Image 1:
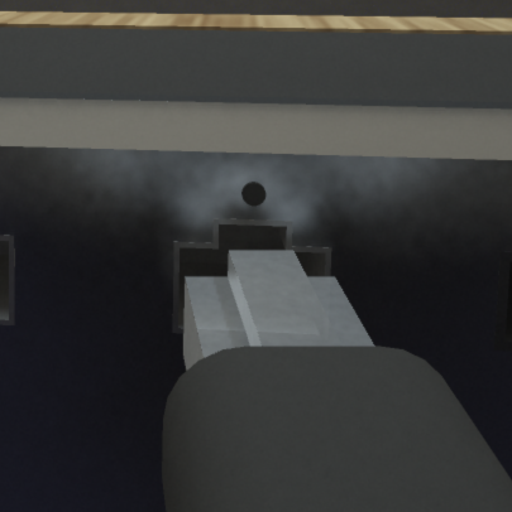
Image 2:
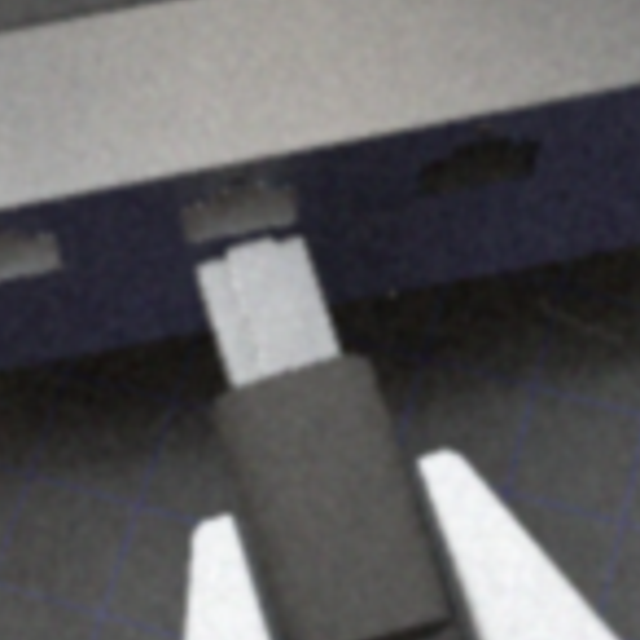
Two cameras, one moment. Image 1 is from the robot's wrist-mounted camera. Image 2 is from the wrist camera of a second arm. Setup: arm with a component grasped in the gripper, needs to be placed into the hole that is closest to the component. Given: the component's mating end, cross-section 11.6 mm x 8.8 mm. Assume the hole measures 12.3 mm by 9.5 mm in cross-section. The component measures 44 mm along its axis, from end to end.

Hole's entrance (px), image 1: [250, 290]
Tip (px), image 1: [257, 313]
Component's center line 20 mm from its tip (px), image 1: [326, 501]
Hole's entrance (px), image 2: [240, 215]
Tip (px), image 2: [250, 262]
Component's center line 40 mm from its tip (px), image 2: [360, 610]
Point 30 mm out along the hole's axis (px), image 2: [294, 464]
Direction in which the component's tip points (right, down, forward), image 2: [-0.28, -0.91, 0.30]
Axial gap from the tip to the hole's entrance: 6 mm
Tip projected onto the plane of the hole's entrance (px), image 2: [239, 212]
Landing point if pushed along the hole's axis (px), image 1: [250, 281]
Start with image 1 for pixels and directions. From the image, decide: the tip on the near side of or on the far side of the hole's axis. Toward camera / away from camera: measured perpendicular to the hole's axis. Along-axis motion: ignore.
Near side
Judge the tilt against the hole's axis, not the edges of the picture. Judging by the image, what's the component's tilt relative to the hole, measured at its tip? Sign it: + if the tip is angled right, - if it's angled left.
-4°
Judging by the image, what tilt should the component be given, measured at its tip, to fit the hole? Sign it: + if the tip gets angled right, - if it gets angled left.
4°
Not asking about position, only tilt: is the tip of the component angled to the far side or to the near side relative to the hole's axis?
Near side
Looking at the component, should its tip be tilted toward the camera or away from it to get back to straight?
away
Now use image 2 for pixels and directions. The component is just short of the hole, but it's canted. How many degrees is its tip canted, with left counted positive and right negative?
+5°
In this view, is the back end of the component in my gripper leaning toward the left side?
No
